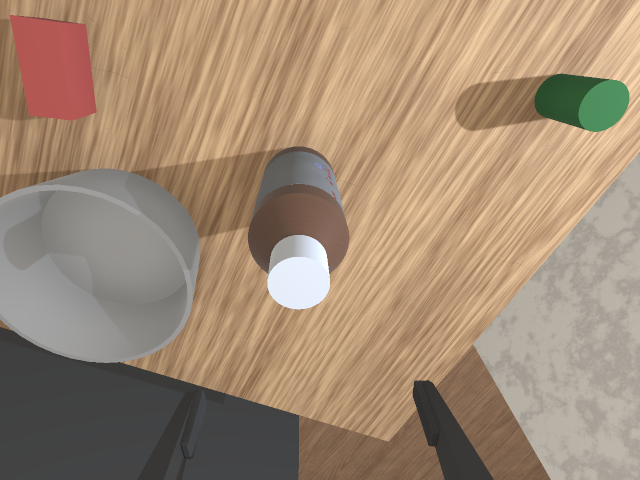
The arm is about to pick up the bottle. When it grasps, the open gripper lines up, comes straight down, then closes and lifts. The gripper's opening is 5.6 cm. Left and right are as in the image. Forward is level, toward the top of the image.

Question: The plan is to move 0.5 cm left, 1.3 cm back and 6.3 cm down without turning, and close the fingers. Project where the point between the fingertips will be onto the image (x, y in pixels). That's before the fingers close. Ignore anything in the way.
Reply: [296, 294]

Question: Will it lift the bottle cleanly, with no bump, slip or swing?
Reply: No

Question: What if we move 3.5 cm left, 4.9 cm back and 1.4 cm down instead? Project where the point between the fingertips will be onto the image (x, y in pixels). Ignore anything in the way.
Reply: [212, 460]

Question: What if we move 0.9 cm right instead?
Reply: [343, 390]

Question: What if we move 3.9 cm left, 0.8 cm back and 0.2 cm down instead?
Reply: [171, 411]

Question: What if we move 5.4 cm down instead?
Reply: [306, 280]
